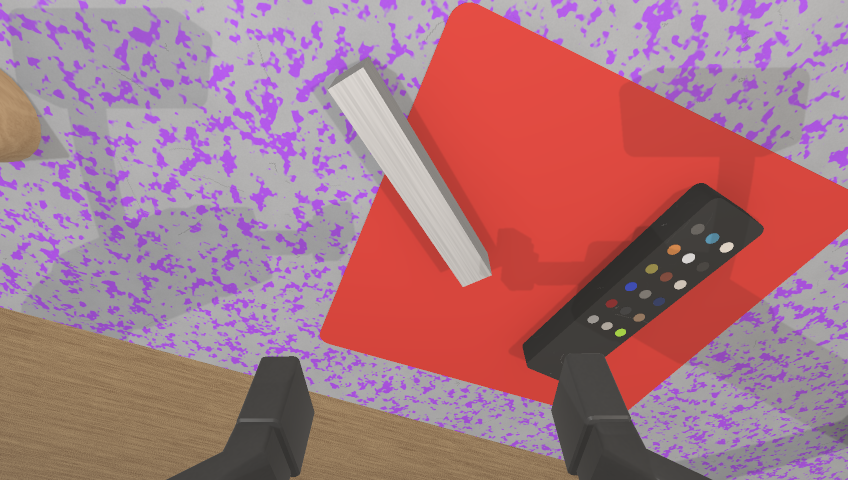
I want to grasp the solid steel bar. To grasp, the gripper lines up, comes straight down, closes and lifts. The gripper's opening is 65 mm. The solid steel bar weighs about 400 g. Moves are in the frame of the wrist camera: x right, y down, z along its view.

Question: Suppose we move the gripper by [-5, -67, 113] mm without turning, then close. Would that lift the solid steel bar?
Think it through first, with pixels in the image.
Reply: Open fingertips: [356, 185] and [479, 183]
Their height above the table: 8 mm
Way in: clear.
The fingers overlap it by 13 mm from their tips.
Width at the pads: 31 mm
Once gripped, the pads press on it head-on.
Weight: about 400 g
Center of mass: [421, 185], 1 mm horizontally from the middle of where it's gripped
The pads can hold that.
Answer: Yes.

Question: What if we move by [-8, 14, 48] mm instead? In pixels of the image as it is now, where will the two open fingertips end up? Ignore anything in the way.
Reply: [322, 379] and [496, 378]

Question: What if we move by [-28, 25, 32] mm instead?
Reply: [251, 428] and [444, 426]

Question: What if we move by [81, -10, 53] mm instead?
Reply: [554, 312] and [723, 310]

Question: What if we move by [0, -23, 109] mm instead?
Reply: [365, 269] and [490, 268]

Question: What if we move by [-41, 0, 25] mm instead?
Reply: [200, 358] and [402, 356]

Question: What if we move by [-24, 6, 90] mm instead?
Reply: [308, 332] and [445, 330]

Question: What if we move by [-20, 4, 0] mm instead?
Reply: [232, 400] and [481, 398]

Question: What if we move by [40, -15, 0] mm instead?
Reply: [459, 328] and [710, 326]
